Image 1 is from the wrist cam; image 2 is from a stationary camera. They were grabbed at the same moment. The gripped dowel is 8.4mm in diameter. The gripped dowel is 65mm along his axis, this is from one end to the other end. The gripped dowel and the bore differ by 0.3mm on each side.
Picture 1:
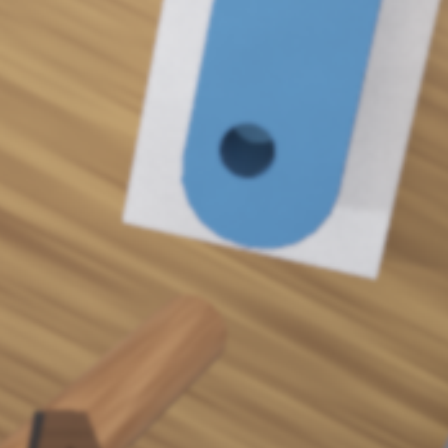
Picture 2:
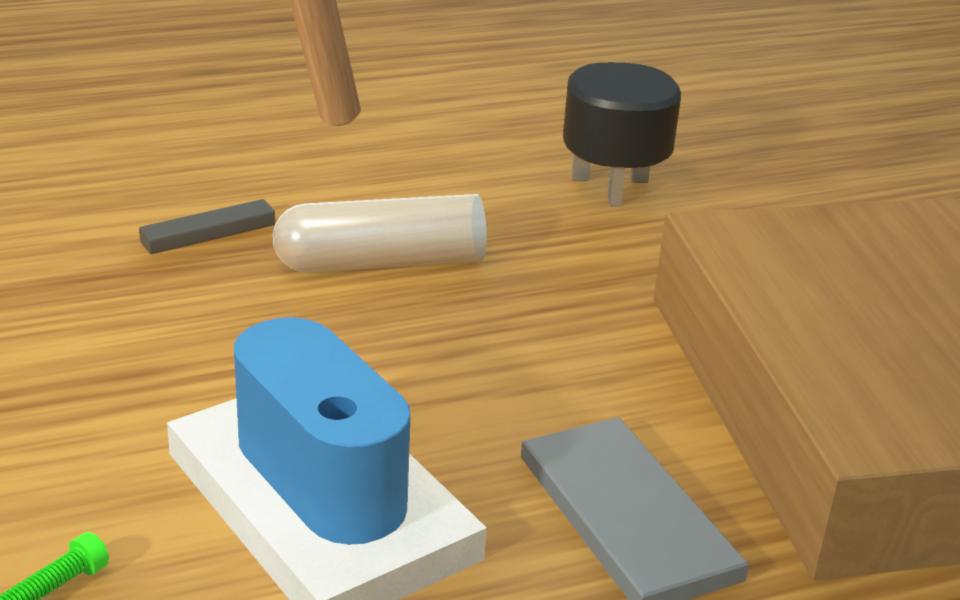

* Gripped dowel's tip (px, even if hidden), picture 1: (196, 326)
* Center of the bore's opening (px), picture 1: (247, 150)
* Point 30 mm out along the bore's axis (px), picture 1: (228, 207)
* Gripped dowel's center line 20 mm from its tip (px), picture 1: (119, 397)
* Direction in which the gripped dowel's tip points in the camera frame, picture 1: [0.41, -0.20, 0.89]
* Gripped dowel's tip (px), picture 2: (341, 116)
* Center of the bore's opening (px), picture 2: (337, 408)
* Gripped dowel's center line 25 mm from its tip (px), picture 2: (315, 10)
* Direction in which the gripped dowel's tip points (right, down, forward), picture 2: [0.12, 0.70, 0.70]
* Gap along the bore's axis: 73.3 mm
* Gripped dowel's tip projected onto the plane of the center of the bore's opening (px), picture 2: (341, 408)
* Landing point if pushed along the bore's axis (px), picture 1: (250, 155)
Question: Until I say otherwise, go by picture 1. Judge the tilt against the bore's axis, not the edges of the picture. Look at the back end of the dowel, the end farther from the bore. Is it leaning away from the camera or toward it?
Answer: Away
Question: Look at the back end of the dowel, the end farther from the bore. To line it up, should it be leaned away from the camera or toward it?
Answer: Toward it
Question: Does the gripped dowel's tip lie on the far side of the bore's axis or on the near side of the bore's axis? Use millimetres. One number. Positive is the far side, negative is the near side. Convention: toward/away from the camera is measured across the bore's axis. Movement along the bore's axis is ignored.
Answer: 0.6
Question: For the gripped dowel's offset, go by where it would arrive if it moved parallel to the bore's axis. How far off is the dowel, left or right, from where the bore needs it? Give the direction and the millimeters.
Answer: 0.7 mm right
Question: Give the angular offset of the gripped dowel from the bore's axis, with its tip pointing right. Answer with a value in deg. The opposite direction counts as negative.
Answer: 15.0
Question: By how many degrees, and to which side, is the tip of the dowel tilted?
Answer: 15.0° to the right
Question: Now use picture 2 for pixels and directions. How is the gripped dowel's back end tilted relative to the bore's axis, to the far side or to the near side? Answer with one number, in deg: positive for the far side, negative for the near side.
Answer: -11.6
